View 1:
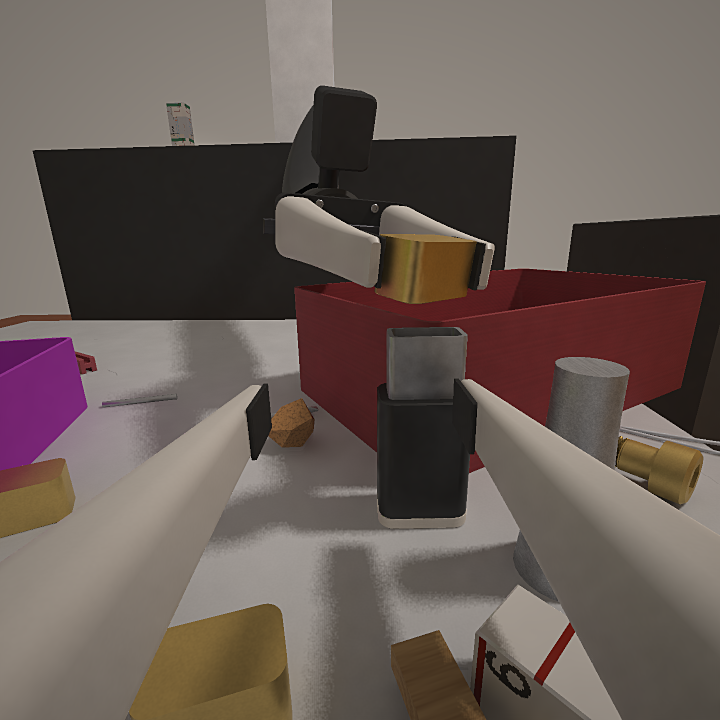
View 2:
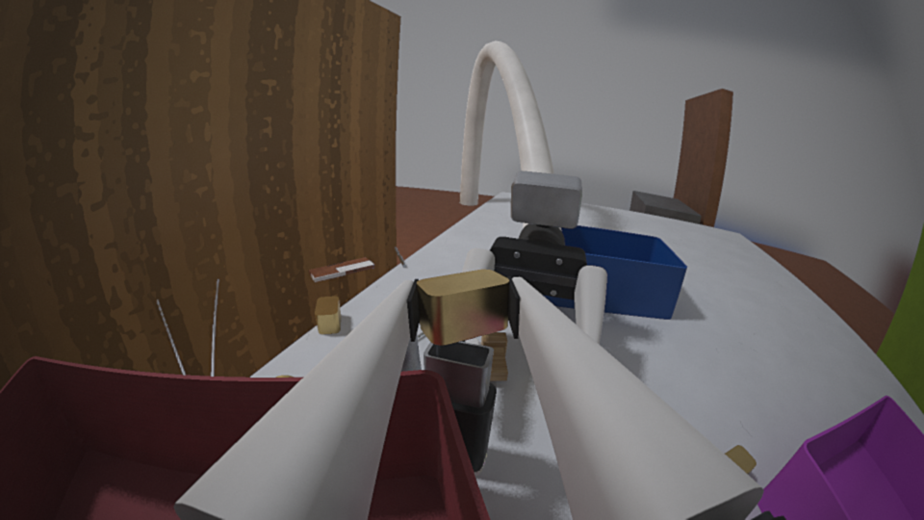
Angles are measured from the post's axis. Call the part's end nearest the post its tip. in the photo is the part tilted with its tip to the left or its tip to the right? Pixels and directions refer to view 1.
left
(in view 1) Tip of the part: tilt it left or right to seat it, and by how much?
Right by 6.4°
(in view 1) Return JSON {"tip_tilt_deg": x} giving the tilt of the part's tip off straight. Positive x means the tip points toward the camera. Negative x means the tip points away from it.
{"tip_tilt_deg": -4.1}
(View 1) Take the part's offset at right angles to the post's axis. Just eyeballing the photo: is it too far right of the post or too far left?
It's too far left.
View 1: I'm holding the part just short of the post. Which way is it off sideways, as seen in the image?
Left.
